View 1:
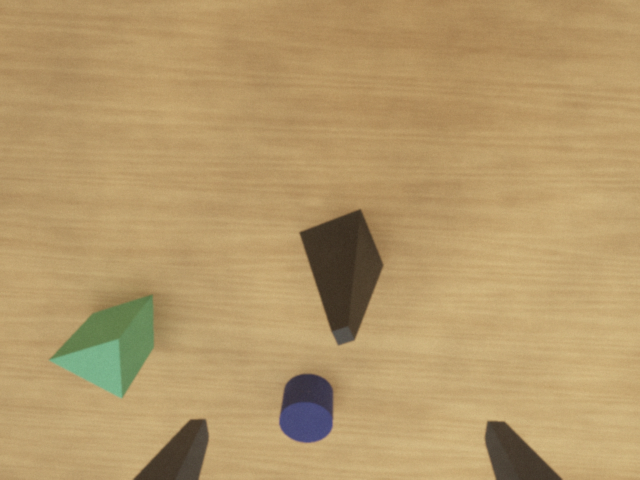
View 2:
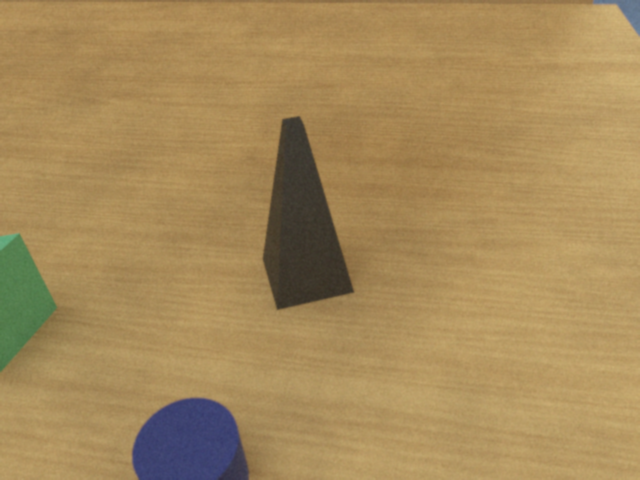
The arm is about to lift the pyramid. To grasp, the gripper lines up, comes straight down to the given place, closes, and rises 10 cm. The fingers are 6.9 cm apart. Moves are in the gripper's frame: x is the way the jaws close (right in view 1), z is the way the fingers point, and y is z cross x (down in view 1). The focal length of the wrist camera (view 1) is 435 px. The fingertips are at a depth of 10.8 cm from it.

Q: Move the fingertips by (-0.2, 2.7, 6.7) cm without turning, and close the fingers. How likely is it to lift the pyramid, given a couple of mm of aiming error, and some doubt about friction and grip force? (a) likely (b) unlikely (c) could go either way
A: b

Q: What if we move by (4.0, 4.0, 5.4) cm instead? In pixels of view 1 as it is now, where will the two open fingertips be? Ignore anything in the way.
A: (358, 394) and (535, 395)

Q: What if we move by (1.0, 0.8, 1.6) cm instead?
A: (259, 403) and (500, 404)
